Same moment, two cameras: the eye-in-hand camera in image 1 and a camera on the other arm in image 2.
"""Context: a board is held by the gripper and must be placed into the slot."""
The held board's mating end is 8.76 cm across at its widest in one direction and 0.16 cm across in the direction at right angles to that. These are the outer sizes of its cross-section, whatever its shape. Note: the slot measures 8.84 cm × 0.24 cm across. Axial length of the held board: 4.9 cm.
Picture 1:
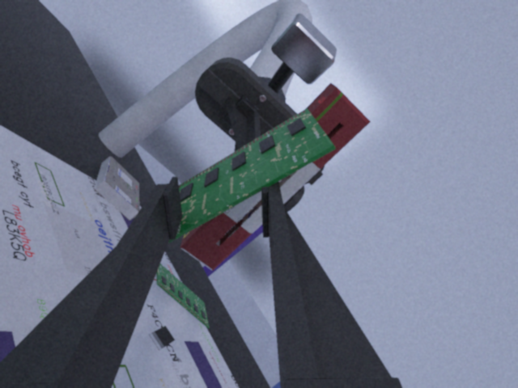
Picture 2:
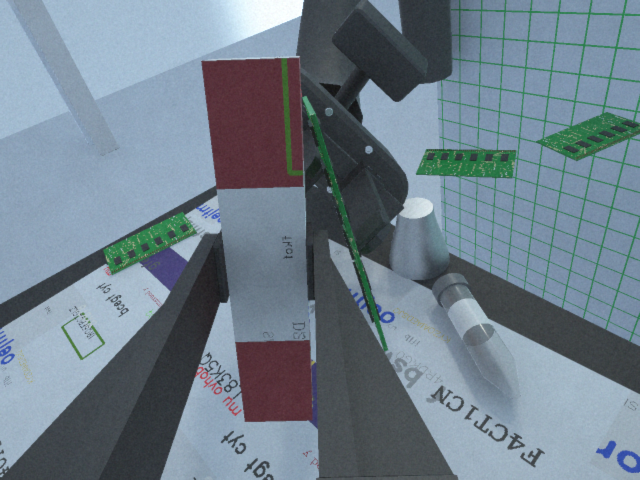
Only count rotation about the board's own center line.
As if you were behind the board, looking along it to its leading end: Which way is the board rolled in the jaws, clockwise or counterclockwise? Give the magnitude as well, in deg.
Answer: counterclockwise, 30 degrees
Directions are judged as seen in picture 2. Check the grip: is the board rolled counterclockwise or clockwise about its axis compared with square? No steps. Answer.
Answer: clockwise
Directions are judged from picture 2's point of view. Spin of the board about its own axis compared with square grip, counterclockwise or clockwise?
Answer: clockwise
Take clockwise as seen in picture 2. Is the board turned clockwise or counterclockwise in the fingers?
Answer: clockwise
